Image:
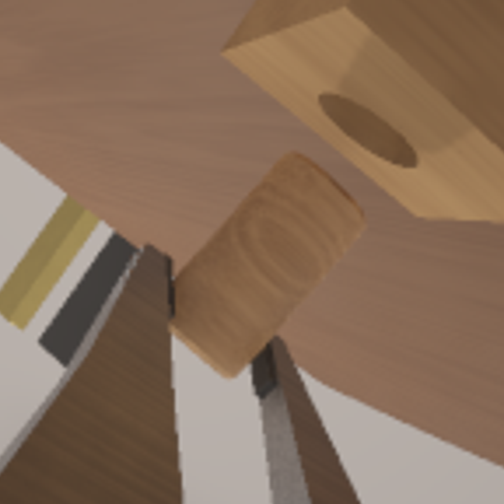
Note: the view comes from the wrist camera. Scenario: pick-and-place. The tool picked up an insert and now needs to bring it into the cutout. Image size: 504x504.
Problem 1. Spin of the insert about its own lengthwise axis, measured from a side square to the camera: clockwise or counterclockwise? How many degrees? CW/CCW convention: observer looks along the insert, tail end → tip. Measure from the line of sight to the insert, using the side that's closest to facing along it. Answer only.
22° clockwise
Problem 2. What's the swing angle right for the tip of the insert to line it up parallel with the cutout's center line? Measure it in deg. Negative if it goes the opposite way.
-8
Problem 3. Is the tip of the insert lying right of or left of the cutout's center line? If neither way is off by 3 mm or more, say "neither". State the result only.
neither
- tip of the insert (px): [330, 185]
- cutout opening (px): [368, 131]
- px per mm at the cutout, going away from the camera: 2.0
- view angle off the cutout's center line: 70°
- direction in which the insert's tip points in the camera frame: [0.67, -0.73, 0.14]
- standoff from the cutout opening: 11.0 mm
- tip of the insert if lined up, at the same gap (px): [337, 182]
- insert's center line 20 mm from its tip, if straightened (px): [270, 279]
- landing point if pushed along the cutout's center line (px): [360, 136]
